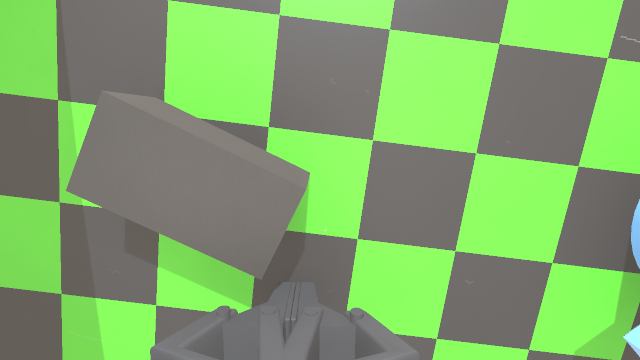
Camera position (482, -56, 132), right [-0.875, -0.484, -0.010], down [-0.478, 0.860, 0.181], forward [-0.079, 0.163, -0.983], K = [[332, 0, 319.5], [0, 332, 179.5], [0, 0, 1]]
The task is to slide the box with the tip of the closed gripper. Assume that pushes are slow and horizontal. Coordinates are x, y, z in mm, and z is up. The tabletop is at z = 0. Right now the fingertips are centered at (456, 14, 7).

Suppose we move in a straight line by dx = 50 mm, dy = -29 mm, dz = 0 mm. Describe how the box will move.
It slides, and turns counterclockwise by about 15° (seen from above).

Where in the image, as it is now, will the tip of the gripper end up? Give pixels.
(216, 184)
